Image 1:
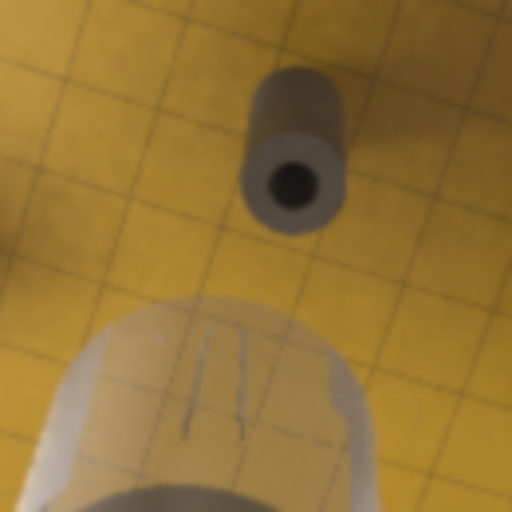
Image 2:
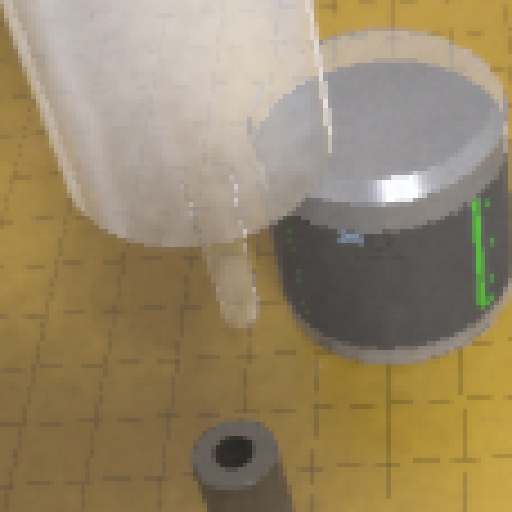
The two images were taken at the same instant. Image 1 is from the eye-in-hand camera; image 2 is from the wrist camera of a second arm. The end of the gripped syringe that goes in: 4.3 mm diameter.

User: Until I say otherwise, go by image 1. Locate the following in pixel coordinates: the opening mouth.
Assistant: x=293, y=185

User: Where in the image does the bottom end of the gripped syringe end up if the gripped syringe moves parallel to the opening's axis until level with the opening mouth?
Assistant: x=238, y=233

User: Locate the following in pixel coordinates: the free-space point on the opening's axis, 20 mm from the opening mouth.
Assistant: x=291, y=255

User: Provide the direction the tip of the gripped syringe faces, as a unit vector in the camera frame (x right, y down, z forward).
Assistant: [0.01, -0.20, 0.98]

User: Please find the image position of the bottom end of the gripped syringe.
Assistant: x=226, y=337

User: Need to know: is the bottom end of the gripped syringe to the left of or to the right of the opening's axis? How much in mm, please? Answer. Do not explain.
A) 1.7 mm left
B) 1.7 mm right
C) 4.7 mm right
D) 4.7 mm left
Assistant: D

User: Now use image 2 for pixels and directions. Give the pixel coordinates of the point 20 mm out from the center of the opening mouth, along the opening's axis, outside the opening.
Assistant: x=198, y=337

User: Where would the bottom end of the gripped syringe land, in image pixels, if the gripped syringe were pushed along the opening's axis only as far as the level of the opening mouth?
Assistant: x=284, y=473

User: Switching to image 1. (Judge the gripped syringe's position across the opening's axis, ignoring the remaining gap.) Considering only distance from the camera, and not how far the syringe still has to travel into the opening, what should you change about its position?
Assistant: Move it closer to the camera

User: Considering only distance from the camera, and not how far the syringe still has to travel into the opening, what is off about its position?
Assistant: It is too far from the camera

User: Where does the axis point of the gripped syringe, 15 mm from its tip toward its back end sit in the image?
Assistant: x=215, y=413

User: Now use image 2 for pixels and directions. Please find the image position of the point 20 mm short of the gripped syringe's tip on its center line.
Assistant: x=202, y=160

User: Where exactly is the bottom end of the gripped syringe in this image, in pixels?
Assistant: x=241, y=313

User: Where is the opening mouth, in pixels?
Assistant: x=233, y=451
